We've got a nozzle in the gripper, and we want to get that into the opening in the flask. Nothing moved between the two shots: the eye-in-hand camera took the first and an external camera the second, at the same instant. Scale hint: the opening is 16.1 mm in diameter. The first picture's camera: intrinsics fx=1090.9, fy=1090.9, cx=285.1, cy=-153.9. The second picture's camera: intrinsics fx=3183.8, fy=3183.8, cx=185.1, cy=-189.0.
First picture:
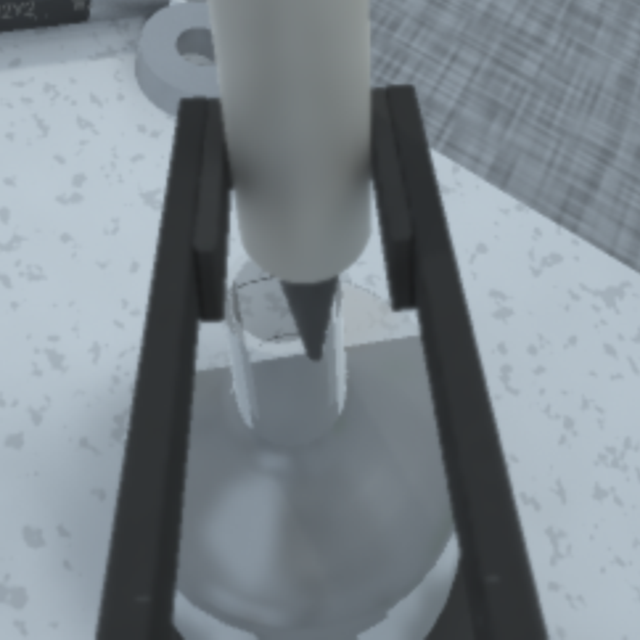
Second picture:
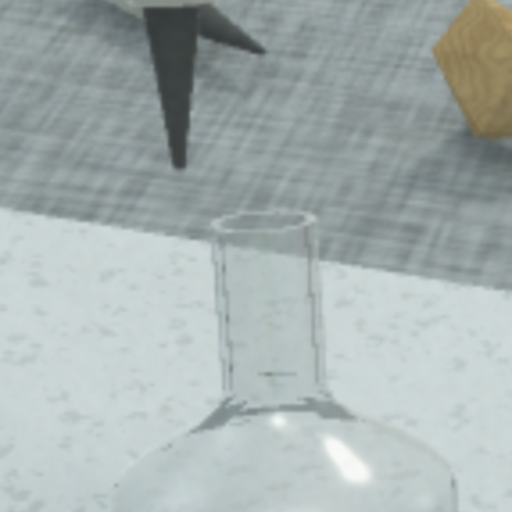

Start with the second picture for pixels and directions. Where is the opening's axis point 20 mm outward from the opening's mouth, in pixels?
(255, 113)

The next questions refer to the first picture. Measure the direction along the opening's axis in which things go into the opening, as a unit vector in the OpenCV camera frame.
[0.05, 0.78, 0.62]

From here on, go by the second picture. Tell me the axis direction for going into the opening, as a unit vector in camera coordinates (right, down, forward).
[0.07, 0.99, 0.08]

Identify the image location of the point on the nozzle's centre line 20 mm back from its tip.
(173, 58)

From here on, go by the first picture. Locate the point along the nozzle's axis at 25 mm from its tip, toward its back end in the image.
(307, 251)

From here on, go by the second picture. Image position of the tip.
(179, 168)

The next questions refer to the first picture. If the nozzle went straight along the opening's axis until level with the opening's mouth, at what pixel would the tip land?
(317, 396)

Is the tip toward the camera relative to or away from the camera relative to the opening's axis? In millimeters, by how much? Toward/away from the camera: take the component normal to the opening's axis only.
16.6 mm toward

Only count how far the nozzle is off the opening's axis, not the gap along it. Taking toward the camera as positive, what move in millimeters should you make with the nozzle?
-16.6 mm

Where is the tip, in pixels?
(314, 354)

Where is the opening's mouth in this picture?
(281, 293)

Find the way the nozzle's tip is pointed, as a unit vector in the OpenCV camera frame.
[0.05, 0.80, 0.60]

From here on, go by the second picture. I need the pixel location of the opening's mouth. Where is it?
(263, 221)

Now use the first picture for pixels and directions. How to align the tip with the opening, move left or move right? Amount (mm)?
4.2 mm left

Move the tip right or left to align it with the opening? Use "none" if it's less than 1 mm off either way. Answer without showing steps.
left

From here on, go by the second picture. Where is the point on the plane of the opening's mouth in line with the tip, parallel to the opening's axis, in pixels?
(184, 237)

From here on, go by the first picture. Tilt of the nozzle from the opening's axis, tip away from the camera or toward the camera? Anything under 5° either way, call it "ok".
ok

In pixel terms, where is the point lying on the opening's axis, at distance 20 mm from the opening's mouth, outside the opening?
(273, 222)

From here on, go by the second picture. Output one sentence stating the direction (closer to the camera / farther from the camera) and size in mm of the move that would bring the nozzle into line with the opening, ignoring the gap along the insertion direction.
Move it 9.0 mm farther from the camera.

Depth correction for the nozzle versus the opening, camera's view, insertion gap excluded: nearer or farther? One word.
farther
